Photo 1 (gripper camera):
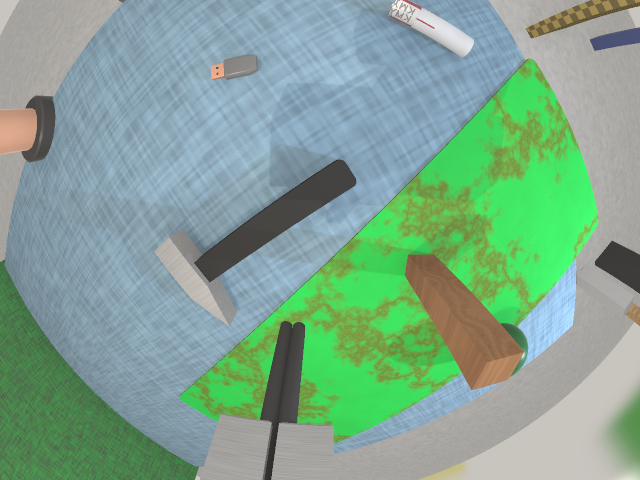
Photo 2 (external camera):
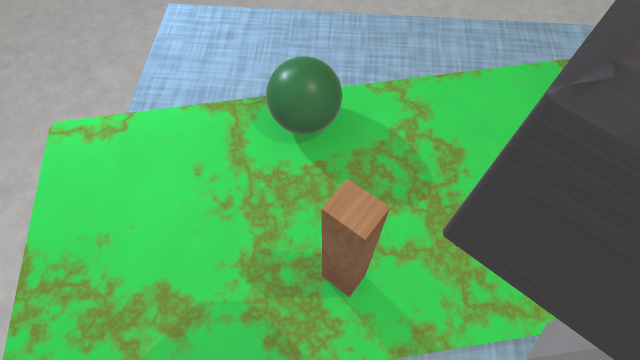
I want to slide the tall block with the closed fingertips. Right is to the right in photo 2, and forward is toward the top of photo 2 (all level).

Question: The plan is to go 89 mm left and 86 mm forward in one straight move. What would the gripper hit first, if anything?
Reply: The tall block
